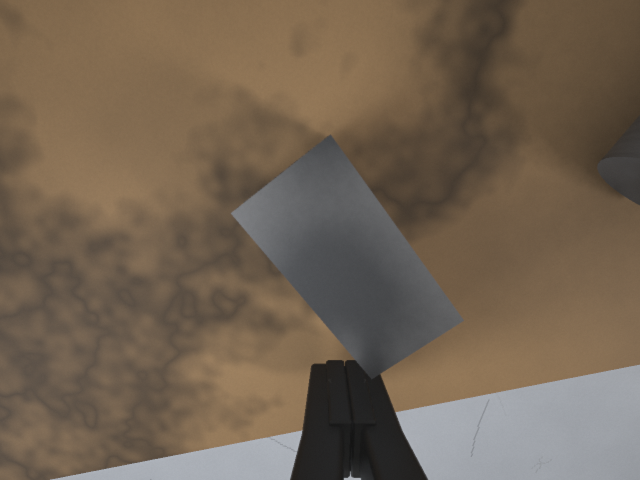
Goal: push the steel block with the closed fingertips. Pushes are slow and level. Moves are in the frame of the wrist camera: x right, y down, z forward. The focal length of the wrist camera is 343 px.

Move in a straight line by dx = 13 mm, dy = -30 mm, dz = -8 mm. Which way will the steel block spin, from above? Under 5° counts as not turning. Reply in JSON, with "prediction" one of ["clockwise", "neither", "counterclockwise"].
{"prediction": "counterclockwise"}
